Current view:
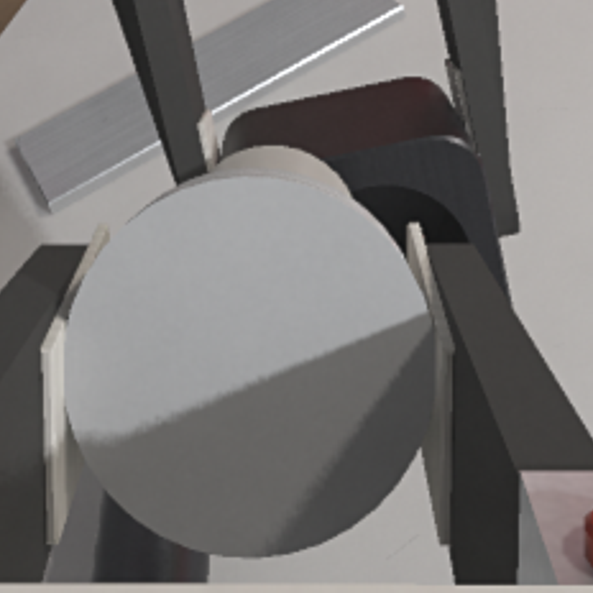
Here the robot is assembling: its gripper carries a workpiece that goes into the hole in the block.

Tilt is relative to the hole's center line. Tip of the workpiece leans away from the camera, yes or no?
Yes
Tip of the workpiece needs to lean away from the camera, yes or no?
No
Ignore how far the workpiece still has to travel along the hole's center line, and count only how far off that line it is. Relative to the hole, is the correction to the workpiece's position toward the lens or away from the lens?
Away from the lens
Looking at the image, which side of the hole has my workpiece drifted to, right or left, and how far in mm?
Left, 16.9 mm
